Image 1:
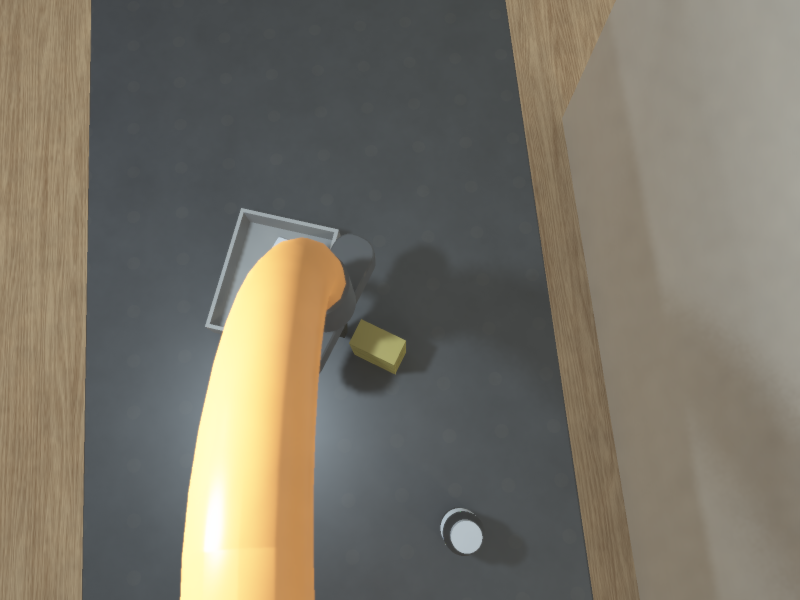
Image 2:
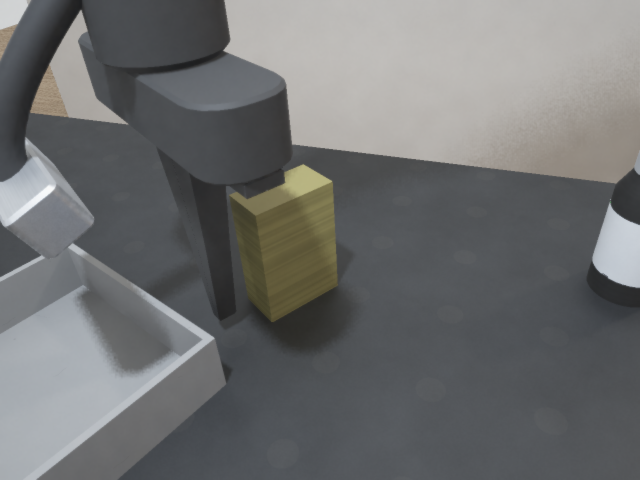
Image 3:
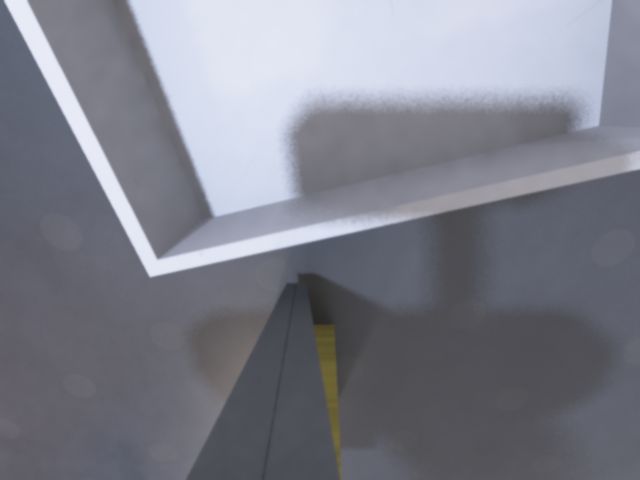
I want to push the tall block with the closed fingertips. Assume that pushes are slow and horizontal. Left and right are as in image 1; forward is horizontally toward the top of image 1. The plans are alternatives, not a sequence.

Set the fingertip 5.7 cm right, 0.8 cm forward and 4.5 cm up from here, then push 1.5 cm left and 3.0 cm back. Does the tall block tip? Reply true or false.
true

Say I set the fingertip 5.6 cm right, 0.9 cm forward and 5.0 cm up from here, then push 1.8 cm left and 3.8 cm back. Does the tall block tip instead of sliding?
Yes.
